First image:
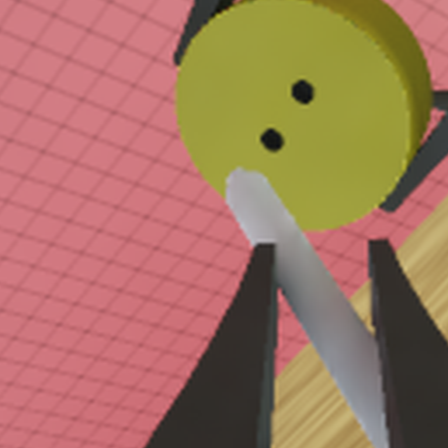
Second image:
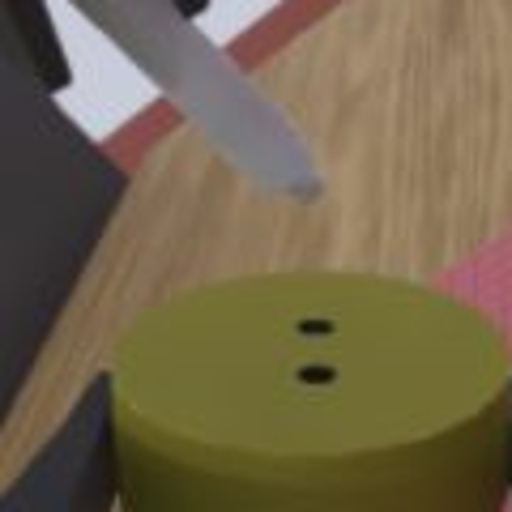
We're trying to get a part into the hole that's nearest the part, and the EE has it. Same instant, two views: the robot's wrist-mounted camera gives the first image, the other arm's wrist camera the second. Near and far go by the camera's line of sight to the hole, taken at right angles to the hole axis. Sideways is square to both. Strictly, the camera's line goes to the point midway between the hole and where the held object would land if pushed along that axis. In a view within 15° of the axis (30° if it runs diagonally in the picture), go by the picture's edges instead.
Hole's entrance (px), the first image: [272, 140]
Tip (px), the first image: [238, 178]
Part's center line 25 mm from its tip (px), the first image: [289, 257]
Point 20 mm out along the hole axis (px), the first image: [230, 184]
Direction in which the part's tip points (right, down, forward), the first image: [-0.39, -0.45, 0.80]
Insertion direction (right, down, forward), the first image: [0.29, -0.36, 0.89]
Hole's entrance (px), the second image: [316, 327]
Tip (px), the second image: [312, 193]
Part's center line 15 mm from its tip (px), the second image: [228, 108]
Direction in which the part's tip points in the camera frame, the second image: [0.61, 0.63, 0.49]
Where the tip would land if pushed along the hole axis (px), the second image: [314, 327]
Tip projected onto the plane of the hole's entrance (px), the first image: [273, 141]
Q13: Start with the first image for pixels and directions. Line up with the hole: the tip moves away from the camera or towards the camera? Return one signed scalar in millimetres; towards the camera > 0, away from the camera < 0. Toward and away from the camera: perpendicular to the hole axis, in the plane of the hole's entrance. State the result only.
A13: 0.1
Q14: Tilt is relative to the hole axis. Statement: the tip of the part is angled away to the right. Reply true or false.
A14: false
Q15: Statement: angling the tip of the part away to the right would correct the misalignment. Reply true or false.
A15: true
